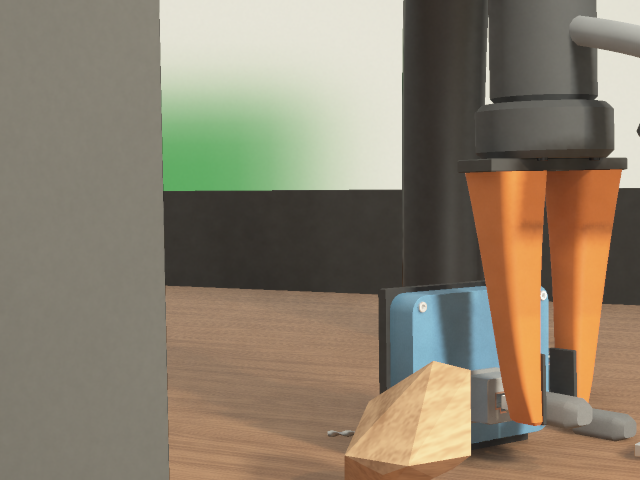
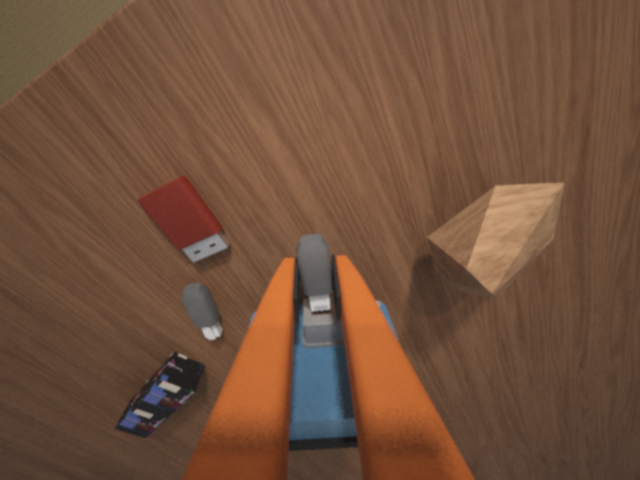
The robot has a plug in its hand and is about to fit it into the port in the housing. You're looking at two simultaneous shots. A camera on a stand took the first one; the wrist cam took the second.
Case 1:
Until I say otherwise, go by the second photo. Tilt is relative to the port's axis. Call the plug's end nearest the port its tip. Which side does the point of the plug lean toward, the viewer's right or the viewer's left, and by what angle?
The viewer's right, 2°
